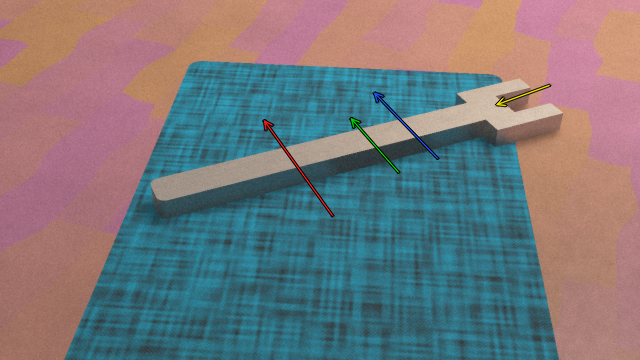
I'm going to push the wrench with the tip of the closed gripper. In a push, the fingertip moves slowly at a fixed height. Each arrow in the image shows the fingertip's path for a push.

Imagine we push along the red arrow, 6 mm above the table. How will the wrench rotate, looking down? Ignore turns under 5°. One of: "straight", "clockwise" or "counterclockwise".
clockwise
